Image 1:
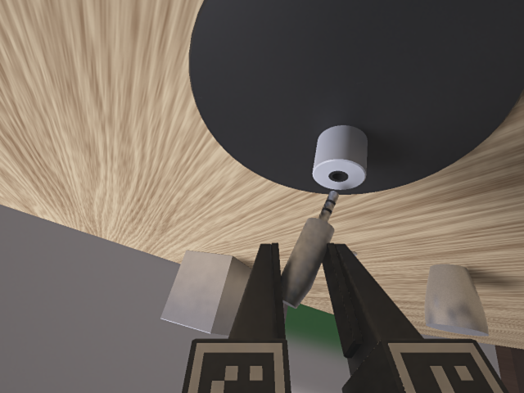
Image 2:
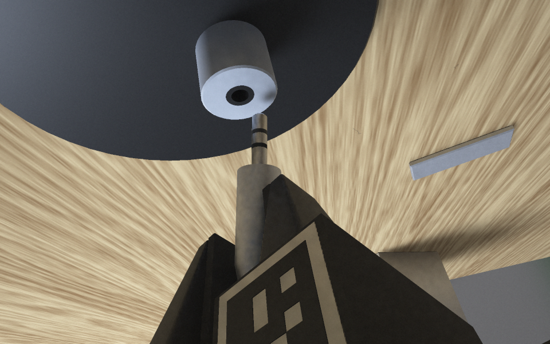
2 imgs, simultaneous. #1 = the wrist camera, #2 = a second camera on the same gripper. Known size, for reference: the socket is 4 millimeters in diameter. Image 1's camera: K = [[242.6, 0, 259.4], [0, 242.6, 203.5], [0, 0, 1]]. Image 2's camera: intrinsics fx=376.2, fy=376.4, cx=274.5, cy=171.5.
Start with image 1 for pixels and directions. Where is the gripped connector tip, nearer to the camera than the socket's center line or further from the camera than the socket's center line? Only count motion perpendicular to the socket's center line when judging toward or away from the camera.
Further
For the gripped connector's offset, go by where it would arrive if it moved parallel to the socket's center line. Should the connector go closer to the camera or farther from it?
Closer
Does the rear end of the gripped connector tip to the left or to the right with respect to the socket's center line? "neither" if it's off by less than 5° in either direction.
Left
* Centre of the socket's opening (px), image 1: (338, 176)
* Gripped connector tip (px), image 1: (334, 193)
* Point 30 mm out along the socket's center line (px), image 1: (329, 261)
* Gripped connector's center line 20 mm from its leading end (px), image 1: (313, 241)
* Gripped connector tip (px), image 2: (259, 115)
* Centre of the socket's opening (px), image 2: (240, 95)
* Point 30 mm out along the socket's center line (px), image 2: (263, 214)
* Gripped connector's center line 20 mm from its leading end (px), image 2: (259, 198)
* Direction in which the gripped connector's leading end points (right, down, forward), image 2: [-0.01, -0.94, 0.35]
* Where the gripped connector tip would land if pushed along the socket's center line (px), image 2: (257, 104)
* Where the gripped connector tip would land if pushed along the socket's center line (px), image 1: (335, 184)
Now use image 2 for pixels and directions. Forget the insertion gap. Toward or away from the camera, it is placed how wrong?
Too far away from the camera
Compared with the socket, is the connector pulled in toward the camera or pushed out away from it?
Pushed out
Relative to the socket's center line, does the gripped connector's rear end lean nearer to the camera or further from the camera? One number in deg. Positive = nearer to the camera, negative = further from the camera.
-9.5
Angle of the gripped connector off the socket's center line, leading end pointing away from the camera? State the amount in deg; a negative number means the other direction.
-9.5
